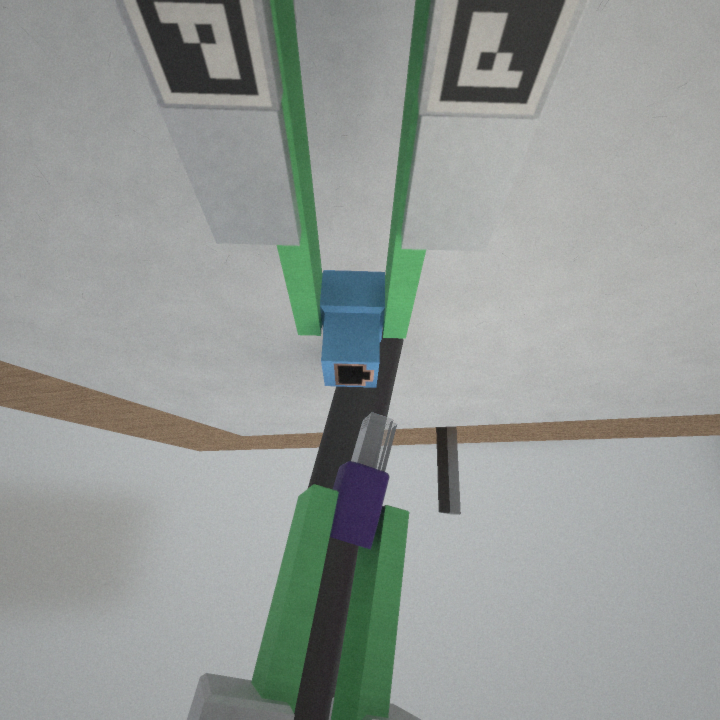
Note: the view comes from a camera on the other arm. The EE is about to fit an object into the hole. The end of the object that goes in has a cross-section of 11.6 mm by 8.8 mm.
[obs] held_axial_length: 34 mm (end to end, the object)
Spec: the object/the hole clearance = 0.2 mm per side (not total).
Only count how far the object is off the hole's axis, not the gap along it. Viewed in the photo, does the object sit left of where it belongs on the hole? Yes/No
No
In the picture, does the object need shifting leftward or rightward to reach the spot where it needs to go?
It needs shifting leftward.
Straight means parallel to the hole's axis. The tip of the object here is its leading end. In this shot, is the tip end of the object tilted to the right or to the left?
It's tilted to the right.
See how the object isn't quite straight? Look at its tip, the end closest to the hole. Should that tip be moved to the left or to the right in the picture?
Left
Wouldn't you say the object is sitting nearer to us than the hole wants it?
No
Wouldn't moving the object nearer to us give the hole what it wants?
Yes
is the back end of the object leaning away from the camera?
yes
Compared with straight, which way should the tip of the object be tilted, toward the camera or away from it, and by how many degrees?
Away from the camera, 5°
